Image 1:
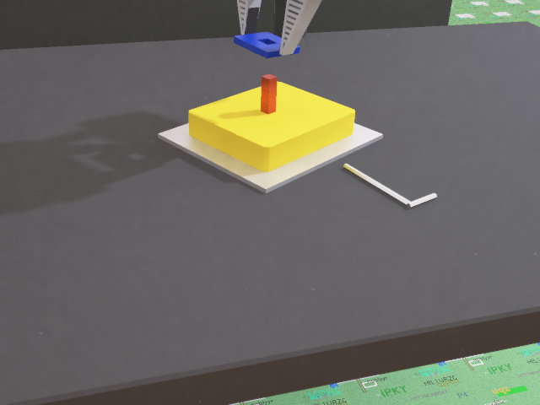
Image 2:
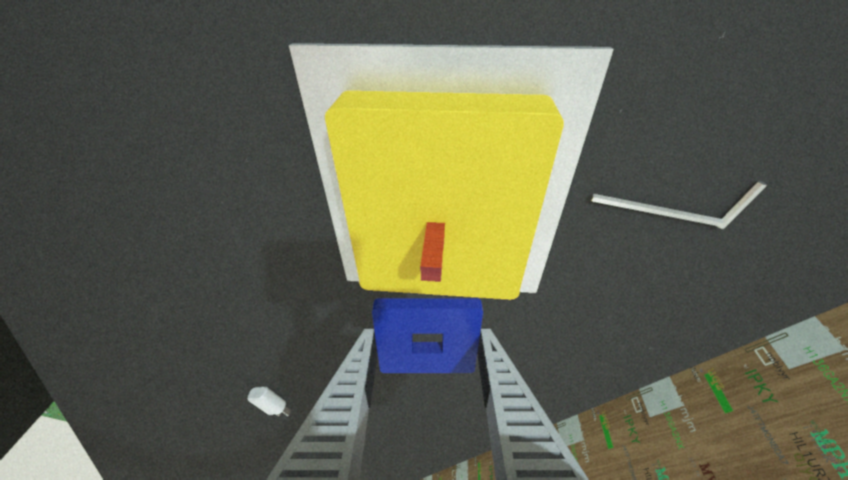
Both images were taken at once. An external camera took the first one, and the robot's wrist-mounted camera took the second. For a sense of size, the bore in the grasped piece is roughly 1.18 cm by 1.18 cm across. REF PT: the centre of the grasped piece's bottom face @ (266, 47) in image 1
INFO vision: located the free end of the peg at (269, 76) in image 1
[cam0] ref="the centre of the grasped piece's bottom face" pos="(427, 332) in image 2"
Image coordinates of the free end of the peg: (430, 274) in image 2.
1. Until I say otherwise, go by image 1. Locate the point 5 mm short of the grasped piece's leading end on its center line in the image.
(267, 41)

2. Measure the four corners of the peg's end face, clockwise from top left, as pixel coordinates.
(261, 76), (269, 73), (277, 76), (269, 79)

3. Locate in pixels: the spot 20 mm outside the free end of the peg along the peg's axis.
(270, 52)

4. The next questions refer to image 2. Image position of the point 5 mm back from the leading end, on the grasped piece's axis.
(427, 343)

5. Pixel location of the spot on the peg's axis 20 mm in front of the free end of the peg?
(426, 312)

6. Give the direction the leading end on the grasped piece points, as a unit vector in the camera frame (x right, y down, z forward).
[0.00, -0.59, 0.81]

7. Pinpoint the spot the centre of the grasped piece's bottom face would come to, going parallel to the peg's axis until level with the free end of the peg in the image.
(432, 282)

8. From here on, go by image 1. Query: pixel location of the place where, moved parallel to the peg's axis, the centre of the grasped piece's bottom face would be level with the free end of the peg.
(265, 78)

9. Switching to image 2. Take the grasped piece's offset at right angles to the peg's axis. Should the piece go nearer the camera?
Yes

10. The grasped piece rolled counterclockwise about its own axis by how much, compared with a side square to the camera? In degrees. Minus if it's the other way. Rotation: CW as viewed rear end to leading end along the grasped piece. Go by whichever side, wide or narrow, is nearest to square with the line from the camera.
0

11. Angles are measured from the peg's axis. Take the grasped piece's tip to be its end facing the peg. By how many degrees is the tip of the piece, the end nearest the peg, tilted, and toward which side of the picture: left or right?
5° to the left

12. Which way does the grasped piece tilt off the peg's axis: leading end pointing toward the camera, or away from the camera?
Away

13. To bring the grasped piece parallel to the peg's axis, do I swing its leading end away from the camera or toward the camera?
Toward

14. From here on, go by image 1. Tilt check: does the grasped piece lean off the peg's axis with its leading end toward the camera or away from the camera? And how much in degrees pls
0°
